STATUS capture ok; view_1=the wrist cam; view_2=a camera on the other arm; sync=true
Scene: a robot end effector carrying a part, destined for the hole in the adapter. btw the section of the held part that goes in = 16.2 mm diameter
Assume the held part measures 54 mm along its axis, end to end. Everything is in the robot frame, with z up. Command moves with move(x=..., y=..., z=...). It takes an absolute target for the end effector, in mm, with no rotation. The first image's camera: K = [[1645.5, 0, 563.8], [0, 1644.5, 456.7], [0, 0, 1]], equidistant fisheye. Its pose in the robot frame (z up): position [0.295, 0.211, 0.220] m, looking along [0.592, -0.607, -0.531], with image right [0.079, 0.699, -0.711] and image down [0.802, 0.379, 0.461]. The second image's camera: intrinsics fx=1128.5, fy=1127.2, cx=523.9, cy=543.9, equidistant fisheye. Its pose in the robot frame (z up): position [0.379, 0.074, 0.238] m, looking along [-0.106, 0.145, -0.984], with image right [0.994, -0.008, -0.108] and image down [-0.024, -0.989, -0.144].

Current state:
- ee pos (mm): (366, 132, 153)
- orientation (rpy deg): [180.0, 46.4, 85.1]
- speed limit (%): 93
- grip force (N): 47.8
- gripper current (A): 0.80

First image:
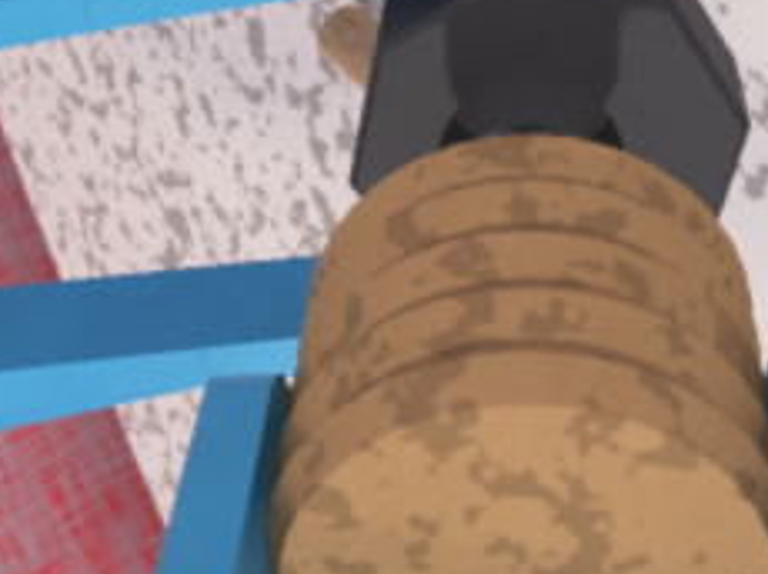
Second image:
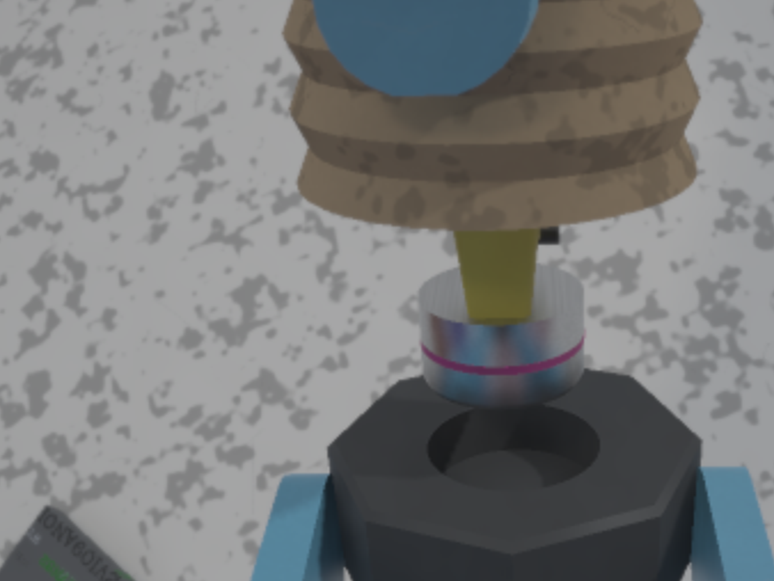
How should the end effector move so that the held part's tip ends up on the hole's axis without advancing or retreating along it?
move(x=367, y=132, z=153)

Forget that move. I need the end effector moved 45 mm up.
move(x=366, y=132, z=198)
